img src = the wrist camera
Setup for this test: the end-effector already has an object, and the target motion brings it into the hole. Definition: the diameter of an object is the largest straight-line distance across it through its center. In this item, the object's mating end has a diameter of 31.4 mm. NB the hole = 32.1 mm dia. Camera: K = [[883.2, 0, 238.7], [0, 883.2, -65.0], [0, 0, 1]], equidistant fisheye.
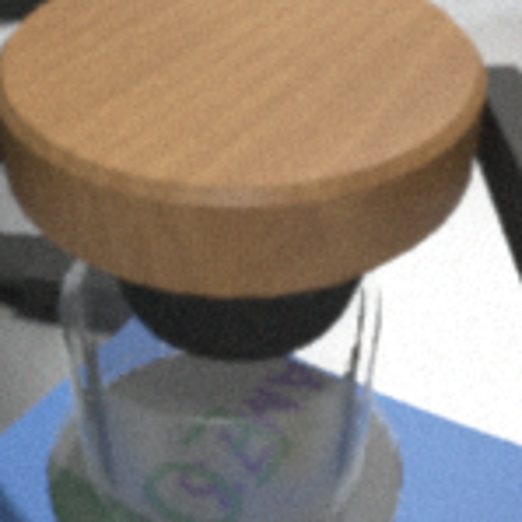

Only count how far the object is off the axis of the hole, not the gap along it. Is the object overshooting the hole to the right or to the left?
right
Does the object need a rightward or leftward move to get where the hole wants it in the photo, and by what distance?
Leftward, 2.0 mm
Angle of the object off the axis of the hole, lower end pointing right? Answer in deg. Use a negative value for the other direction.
0
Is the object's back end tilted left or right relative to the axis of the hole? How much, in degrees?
0°
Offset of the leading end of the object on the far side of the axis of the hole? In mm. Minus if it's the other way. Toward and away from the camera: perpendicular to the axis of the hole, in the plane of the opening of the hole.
-2.9
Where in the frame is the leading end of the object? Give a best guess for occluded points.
(239, 279)
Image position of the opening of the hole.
(220, 295)
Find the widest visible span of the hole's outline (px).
289
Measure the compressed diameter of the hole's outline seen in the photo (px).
197
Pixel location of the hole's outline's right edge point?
(364, 291)
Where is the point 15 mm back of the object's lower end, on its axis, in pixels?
(239, 165)
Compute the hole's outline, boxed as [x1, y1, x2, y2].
[76, 207, 365, 405]
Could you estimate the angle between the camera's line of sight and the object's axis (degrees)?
47
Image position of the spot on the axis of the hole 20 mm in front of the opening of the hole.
(218, 150)
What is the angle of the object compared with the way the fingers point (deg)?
91
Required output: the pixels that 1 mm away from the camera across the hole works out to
6.1
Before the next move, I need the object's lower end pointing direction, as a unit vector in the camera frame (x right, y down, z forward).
[0.00, 0.94, 0.35]
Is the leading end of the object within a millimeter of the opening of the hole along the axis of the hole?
No
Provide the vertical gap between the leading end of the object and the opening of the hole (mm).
5.1
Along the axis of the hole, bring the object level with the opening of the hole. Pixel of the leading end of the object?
(239, 313)
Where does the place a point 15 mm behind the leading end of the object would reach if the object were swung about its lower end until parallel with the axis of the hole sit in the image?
(239, 166)
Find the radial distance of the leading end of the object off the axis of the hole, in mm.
3.5
